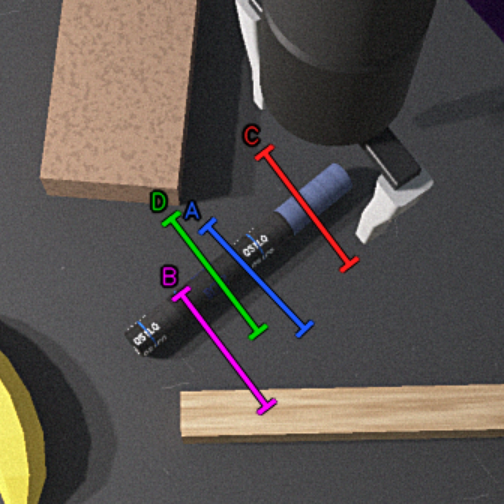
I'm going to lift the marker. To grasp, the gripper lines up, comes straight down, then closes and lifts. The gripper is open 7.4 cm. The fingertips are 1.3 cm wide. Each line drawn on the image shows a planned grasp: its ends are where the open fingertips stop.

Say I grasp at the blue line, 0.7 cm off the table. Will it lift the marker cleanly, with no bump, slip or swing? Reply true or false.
true
